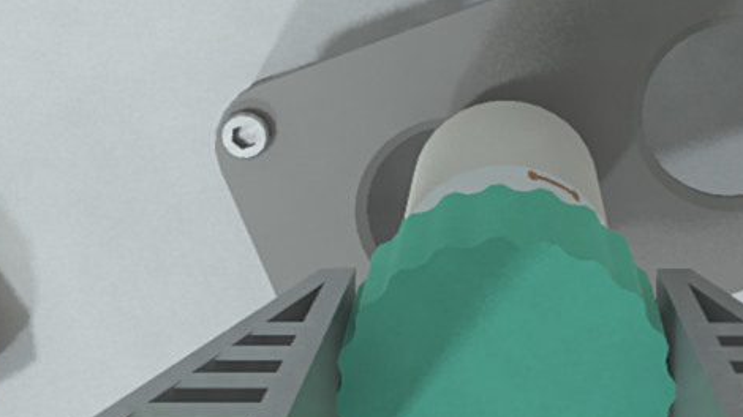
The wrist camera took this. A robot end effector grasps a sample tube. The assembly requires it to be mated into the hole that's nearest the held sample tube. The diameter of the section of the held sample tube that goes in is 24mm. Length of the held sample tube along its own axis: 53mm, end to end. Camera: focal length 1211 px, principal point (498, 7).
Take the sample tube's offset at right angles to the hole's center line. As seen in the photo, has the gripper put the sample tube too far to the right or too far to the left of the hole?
It has put it too far to the right.
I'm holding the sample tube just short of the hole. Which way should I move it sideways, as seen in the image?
Left.
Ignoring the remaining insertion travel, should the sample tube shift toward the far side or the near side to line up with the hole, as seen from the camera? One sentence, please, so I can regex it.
It should shift toward the far side.
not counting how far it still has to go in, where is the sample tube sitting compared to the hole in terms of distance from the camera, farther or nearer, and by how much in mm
nearer, 6.5 mm
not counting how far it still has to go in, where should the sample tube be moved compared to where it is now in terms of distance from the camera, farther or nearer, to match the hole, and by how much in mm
farther, 6.5 mm
